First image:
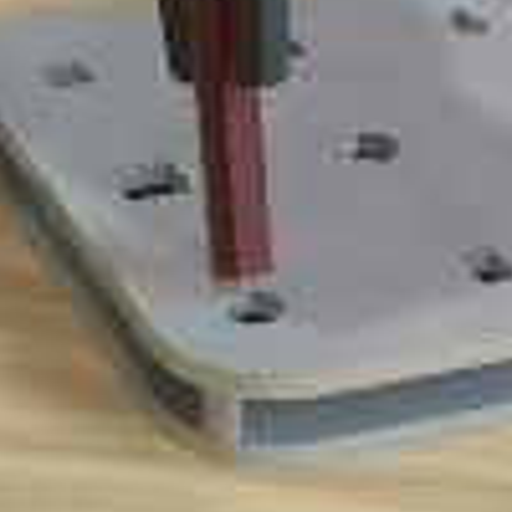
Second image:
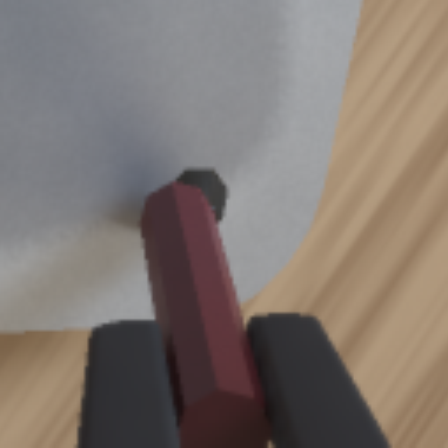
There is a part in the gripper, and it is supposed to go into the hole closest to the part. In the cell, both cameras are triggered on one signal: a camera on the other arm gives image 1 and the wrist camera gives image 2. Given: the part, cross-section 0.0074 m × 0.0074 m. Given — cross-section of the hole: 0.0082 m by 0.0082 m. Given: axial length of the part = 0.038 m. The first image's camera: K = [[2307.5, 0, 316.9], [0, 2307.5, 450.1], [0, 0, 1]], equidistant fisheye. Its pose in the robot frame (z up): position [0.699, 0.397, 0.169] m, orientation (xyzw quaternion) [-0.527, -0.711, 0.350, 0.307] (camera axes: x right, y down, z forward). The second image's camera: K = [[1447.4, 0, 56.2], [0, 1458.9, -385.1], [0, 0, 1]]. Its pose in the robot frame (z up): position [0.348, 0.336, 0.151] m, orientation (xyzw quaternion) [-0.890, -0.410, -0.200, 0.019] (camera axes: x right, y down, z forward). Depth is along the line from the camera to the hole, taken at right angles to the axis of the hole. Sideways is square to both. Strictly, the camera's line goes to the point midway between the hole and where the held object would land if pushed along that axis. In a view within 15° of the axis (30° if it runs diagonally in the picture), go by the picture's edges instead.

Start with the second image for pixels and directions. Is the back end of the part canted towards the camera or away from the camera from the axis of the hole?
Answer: Towards
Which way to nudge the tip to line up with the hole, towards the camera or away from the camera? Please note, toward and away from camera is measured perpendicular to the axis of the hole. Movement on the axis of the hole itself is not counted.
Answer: Away
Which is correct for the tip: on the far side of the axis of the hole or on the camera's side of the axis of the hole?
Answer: Camera's side
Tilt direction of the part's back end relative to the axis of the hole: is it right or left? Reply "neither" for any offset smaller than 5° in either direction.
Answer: Left
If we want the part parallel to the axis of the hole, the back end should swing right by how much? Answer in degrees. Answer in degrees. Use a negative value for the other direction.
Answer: 13
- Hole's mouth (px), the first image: (250, 306)
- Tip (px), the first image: (241, 272)
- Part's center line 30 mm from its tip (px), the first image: (222, 36)
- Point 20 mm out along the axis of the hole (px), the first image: (259, 165)
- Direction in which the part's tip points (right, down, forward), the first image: [0.07, 0.96, 0.26]
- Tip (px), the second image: (176, 218)
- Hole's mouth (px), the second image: (193, 204)
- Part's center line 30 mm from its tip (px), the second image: (212, 381)
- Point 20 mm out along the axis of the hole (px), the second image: (287, 309)
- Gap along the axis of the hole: 2.9 mm
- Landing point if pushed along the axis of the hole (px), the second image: (164, 204)
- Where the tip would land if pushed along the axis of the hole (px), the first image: (240, 292)
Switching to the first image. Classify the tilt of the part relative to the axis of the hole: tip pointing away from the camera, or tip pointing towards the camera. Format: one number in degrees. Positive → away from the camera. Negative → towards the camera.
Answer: -20
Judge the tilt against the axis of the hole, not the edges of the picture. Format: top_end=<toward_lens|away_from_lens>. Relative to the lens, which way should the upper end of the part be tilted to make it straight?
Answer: top_end=toward_lens
